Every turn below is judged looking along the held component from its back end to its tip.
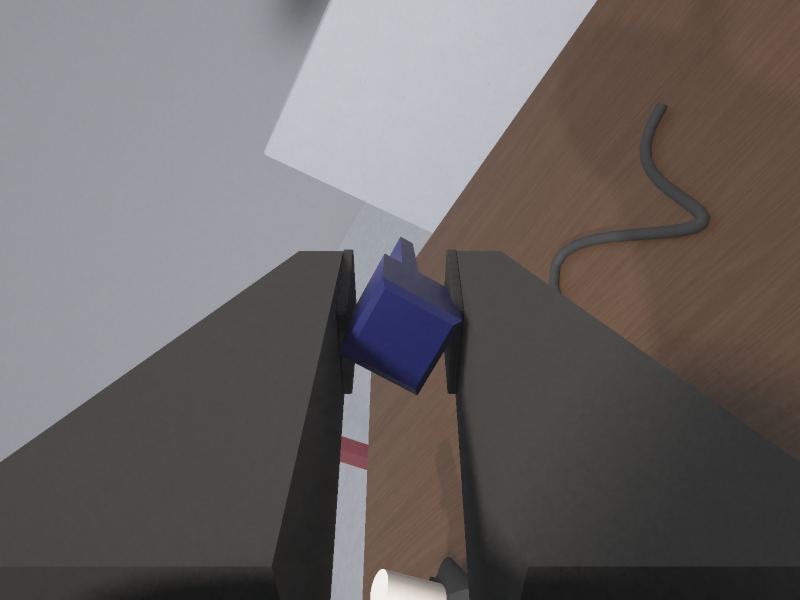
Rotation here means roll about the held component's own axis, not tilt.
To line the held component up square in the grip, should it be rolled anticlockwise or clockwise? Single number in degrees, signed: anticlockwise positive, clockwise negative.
29.1

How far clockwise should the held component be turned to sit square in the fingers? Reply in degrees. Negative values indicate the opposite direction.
-29.1
